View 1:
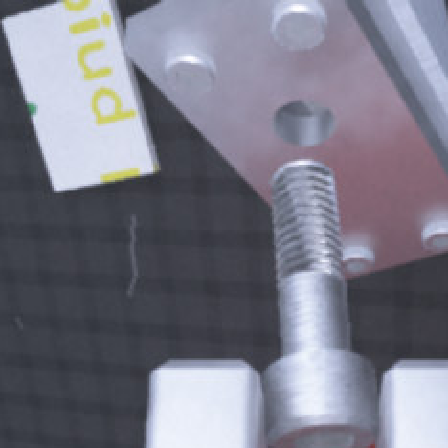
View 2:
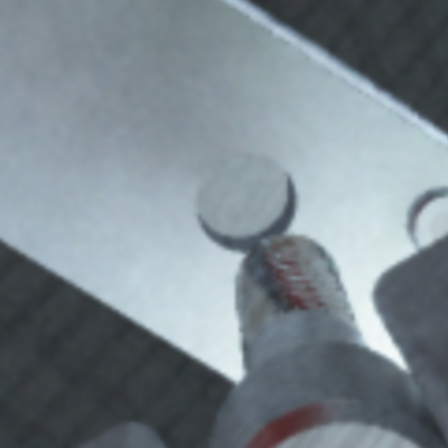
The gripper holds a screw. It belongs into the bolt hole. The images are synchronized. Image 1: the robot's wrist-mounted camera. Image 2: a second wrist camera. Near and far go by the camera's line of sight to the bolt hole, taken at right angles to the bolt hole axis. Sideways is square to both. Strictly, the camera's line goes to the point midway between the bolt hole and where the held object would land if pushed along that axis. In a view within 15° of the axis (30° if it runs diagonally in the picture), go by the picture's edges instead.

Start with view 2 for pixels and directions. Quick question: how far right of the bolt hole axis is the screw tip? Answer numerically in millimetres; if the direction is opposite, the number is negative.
0.3
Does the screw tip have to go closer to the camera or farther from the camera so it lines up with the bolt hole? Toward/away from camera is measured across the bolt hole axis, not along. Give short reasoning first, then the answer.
View 2: tip at (287, 283), bolt hole at (246, 203)
View 1: tip at (302, 179), bolt hole at (303, 124)
Let g be the gap along the axis, d the offset away from view 2's camera, and s the offset to the right in view 2
s ≈ 0.3 mm
In view 2 it looks 6.6 mm out along the axis: 0.26 g + 0.96 d = 6.6
In view 1 it looks 6.3 mm out along the axis: 0.75 g - 0.66 d - 0.03 s = 6.3
Solving: g = 11.7 mm, d = 3.7 mm
Answer: Closer
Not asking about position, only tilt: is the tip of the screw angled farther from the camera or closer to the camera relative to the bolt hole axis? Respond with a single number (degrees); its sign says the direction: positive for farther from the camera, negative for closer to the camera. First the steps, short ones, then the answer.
Tip at (287, 283)
20 mm back along its center line: (314, 401)
If it were straight, that would be at (335, 387)
The difference has a component of 3.5 px farther from the camera
At about 16.36 px/mm, that's 3.5 / 16.36 = 0.2 mm
Its tail end leans asin(0.2 / 20) = 1° that way, so its tip points closer to the camera
Answer: -1
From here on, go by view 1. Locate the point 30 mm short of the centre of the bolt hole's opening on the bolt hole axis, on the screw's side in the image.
(302, 328)
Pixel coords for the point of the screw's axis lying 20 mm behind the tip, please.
(314, 325)
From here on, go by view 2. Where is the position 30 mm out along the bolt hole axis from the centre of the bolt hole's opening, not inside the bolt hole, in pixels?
(302, 325)
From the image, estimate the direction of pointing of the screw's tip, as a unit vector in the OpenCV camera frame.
[-0.06, -0.12, 0.99]
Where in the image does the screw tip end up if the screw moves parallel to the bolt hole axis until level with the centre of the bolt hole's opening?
(267, 240)
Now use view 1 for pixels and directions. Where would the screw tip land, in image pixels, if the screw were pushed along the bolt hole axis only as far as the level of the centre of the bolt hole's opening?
(303, 103)
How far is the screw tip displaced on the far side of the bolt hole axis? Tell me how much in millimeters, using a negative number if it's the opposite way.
-3.6
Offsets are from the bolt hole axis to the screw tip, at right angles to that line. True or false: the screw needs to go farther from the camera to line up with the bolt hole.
True
